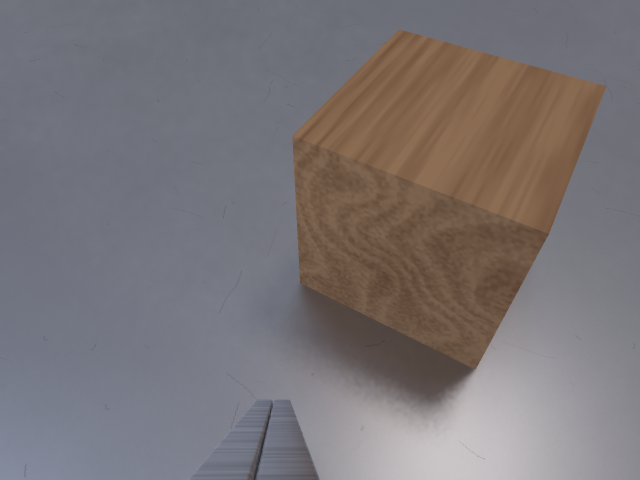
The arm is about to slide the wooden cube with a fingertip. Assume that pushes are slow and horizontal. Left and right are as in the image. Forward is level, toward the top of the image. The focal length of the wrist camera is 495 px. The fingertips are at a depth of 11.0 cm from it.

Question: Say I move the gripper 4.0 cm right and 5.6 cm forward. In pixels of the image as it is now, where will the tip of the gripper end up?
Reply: (419, 240)

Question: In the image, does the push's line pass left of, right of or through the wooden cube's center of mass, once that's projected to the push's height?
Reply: Through it

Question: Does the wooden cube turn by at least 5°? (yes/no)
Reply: no
